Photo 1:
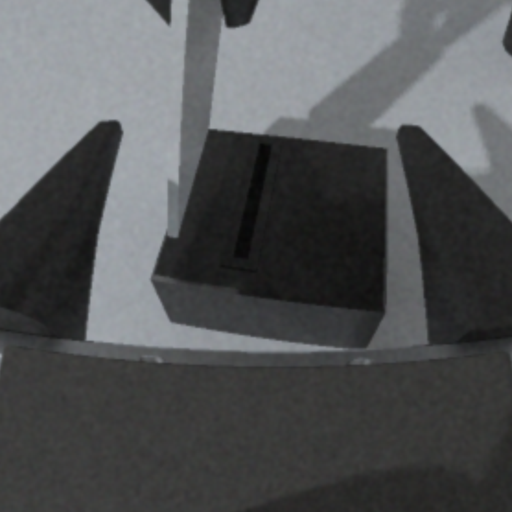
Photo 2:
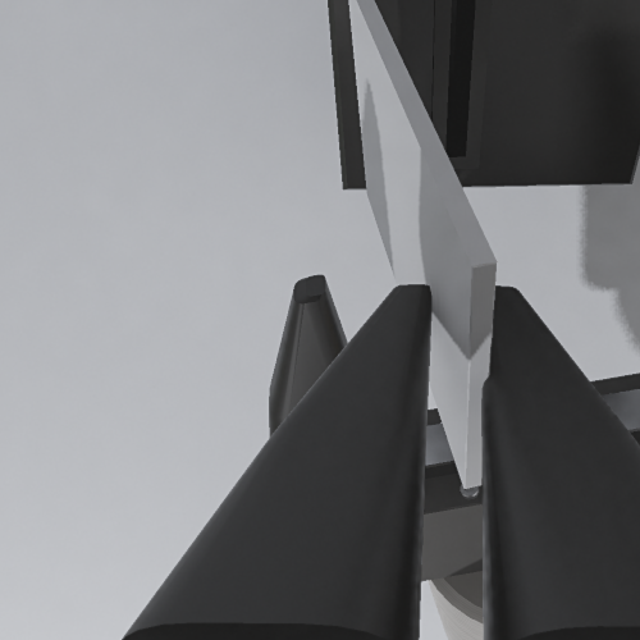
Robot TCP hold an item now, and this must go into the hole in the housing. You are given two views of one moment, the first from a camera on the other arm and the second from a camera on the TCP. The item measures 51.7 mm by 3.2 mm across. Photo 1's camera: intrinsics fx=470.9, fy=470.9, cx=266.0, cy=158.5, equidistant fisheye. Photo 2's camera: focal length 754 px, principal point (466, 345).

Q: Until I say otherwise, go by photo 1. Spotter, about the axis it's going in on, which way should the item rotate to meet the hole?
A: Clockwise
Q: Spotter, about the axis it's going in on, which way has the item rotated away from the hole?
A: Counterclockwise
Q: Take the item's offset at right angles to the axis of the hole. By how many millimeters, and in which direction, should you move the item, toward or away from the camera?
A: 3.7 mm toward the camera
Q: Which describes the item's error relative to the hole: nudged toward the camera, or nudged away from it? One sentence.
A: It's nudged away from the camera.
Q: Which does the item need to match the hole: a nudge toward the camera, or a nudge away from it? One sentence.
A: It needs a nudge toward the camera.
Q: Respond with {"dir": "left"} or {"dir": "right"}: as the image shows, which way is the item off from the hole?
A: {"dir": "left"}
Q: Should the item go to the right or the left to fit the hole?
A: It should go to the right.
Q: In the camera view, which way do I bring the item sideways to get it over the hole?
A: To the right
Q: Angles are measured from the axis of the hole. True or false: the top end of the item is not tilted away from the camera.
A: True
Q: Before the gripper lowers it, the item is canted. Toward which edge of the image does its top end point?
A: Right
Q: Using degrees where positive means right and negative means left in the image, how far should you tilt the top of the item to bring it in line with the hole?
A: -10°
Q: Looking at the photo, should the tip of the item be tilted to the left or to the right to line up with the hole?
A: To the right.
